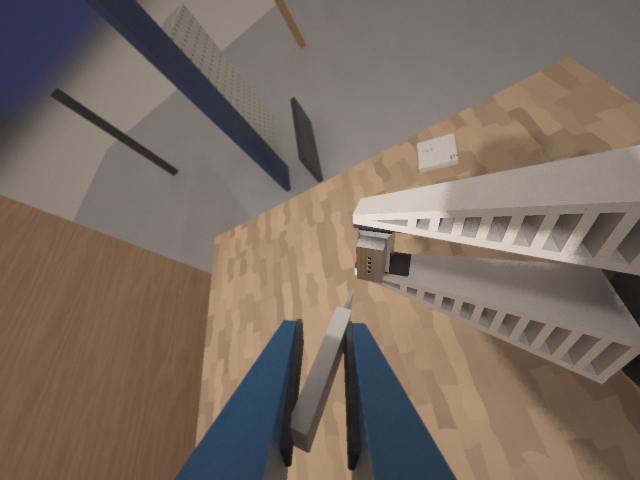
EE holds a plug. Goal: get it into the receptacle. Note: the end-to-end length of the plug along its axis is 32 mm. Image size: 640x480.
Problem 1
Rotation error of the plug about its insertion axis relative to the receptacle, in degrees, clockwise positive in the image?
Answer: +6

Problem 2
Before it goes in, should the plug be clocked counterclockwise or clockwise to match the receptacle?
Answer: counterclockwise

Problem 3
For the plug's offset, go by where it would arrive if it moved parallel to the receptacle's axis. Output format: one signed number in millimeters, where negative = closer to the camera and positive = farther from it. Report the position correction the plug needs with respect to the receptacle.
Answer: 19
